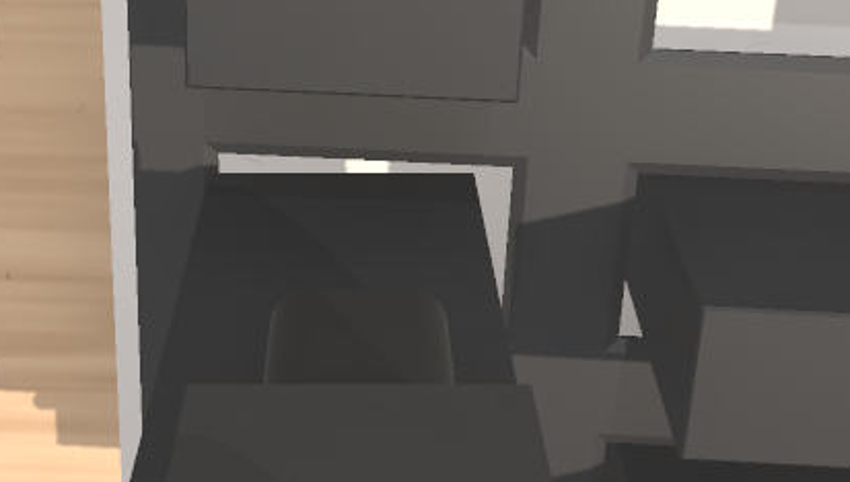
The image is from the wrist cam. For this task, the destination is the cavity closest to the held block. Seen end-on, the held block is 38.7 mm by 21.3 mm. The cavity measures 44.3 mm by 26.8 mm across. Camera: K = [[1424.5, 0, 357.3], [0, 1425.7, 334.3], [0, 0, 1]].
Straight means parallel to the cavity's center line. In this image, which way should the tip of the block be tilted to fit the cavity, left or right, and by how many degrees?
Right, 4 degrees

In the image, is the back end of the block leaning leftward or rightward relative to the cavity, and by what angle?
Rightward, 4°

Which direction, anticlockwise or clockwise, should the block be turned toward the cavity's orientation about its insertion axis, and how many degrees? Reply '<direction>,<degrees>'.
clockwise,2

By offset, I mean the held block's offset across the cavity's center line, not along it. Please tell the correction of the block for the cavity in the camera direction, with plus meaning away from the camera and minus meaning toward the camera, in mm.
+2 mm

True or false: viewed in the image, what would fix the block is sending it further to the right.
True

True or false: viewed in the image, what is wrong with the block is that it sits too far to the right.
False

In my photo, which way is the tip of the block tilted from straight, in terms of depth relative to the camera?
Toward the camera

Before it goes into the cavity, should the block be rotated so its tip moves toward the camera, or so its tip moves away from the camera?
It should be rotated so its tip moves away from the camera.

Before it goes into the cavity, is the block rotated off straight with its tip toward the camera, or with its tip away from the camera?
It's rotated with its tip toward the camera.
